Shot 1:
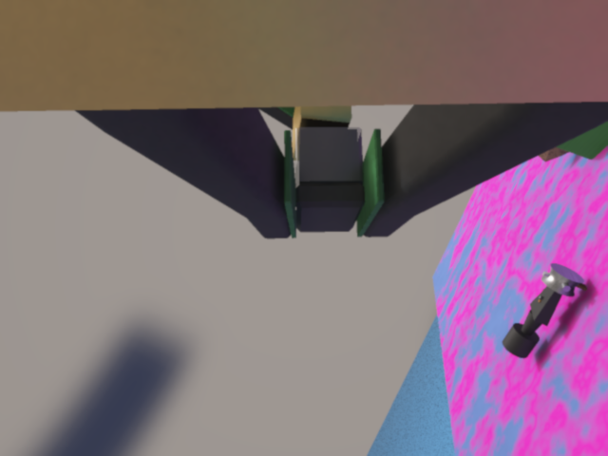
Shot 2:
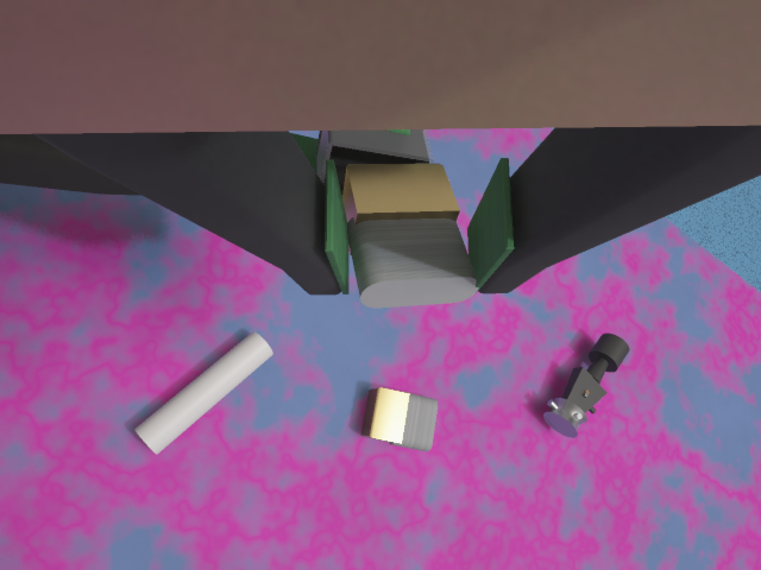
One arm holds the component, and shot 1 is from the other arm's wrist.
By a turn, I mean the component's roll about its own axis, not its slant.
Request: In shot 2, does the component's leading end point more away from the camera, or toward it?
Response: Away
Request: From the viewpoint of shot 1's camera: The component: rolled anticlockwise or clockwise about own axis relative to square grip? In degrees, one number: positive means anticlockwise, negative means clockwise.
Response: 10
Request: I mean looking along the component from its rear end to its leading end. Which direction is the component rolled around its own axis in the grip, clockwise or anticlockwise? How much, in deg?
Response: 10° clockwise
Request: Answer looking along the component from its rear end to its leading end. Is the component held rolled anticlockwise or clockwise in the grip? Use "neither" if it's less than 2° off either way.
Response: Clockwise
